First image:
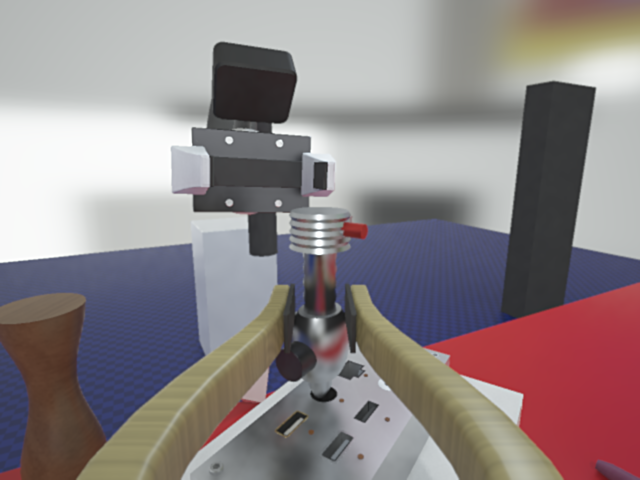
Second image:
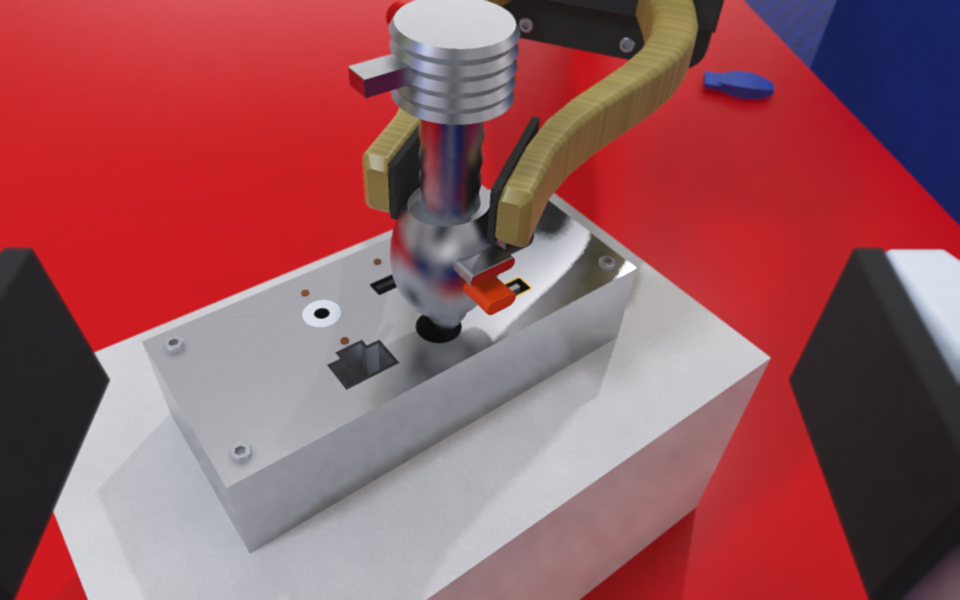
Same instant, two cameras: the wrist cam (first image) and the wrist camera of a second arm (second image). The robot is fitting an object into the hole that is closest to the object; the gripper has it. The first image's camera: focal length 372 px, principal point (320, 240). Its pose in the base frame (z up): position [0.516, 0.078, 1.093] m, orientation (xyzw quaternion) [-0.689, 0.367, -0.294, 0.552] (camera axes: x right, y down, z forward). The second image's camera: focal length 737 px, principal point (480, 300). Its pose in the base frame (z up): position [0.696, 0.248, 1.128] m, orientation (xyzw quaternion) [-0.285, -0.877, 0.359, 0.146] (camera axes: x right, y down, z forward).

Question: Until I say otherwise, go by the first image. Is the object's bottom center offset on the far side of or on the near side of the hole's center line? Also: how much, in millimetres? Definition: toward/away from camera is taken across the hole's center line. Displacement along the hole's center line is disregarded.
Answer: near side, 0.9 mm
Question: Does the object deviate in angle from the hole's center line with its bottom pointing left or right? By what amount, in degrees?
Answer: 0°
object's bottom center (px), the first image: (319, 394)
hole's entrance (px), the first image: (323, 393)
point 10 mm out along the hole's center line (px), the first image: (323, 371)
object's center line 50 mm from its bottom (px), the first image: (319, 274)
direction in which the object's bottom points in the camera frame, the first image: [0.00, 0.98, 0.22]
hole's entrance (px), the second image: (438, 326)
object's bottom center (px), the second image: (446, 325)
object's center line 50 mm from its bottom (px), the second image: (451, 143)
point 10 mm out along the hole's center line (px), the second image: (439, 296)
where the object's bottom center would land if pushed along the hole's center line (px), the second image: (446, 325)
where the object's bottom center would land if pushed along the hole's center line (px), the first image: (319, 394)
